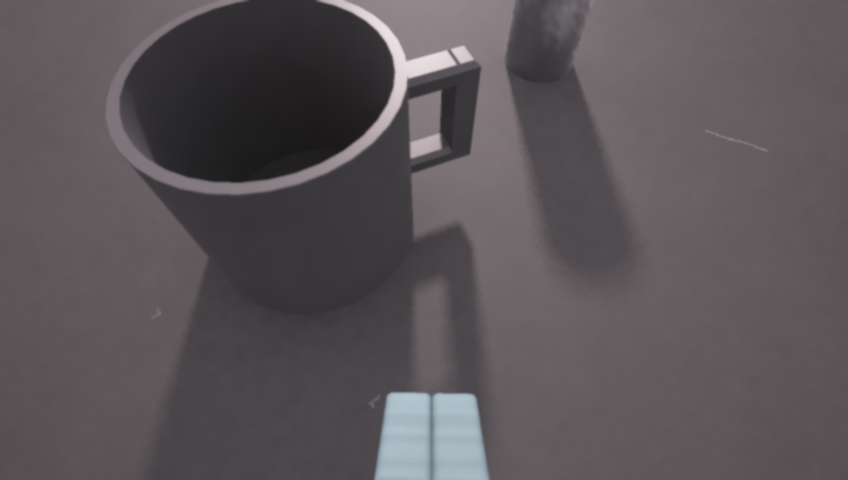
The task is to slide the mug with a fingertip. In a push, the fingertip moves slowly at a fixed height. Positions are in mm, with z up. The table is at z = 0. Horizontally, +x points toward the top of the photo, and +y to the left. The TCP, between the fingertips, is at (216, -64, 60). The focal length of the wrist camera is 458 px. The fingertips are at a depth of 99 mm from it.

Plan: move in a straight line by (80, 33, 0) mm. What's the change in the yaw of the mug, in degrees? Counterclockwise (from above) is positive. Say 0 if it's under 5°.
0

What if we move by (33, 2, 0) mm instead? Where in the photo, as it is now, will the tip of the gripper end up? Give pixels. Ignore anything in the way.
(421, 300)

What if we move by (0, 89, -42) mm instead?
(128, 462)

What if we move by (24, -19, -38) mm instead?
(488, 375)

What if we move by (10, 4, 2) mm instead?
(414, 395)

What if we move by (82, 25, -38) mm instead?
(361, 221)

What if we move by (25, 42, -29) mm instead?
(288, 363)

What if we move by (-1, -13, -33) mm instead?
(476, 462)
